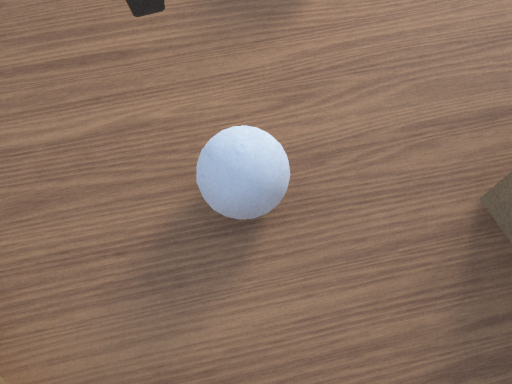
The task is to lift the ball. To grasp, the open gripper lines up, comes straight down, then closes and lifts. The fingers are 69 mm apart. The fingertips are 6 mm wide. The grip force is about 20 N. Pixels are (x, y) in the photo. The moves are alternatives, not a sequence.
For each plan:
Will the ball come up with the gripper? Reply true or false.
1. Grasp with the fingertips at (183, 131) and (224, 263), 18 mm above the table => false
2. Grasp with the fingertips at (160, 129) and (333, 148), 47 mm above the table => false
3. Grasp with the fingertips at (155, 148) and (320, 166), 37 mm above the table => false
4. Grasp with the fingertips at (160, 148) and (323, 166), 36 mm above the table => false
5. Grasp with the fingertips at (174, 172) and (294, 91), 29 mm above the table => false
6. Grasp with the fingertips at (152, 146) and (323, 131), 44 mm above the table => false
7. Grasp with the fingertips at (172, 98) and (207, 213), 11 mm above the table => false
